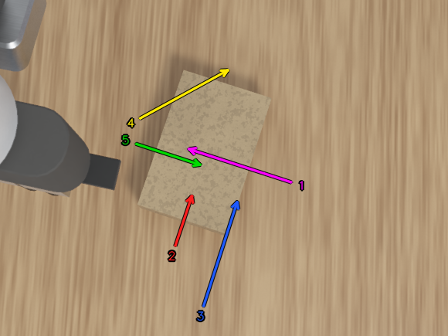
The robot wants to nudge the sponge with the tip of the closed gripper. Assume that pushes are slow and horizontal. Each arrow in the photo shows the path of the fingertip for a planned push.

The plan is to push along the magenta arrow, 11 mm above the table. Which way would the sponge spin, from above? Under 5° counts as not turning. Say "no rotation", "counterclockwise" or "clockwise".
no rotation
